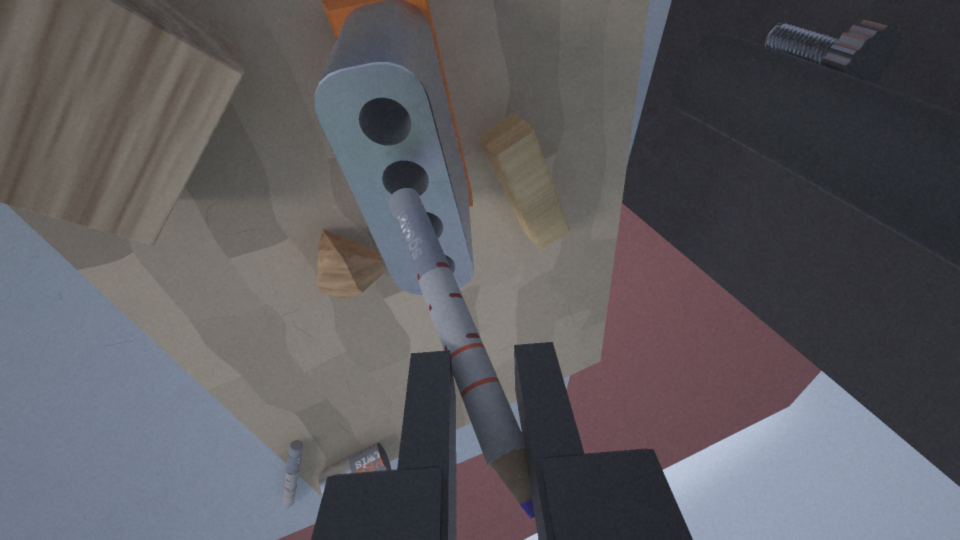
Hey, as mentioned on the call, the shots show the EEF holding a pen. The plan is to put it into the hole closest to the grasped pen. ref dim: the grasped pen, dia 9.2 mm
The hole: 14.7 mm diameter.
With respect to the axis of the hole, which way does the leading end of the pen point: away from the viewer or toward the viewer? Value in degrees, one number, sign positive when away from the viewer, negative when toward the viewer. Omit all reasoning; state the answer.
-6
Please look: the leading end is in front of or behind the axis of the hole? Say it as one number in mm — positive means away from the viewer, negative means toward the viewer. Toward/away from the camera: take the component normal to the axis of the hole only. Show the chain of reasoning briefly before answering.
Leading end at (403, 197), hole at (405, 180)
Gap along the axis ≈ 11.2 mm
Pushed straight in, it lands at (404, 175)
Its miss has a component of 4.7 px toward the viewer
Scale that way ≈ 2.65 px/mm
Offset = 4.7 / 2.65 = 1.8 mm
=> -1.8
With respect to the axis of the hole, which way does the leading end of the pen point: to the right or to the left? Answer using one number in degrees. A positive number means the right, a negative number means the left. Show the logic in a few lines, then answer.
Leading end at (403, 197)
50 mm back along its center line: (461, 341)
If it were straight, that would be at (390, 336)
The difference has a component of 72.4 px to the right
At about 4.37 px/mm, that's 72.4 / 4.37 = 16.6 mm
Its back end leans asin(16.6 / 50) = 19° that way, so its leading end points to the left
=> -19
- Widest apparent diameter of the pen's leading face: 24 px
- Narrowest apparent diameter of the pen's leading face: 17 px
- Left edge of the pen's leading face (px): (391, 198)
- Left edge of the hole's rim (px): (382, 177)
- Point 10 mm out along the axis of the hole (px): (404, 199)
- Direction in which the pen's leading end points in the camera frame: [-0.37, -0.77, 0.52]
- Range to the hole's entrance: 14.7 cm
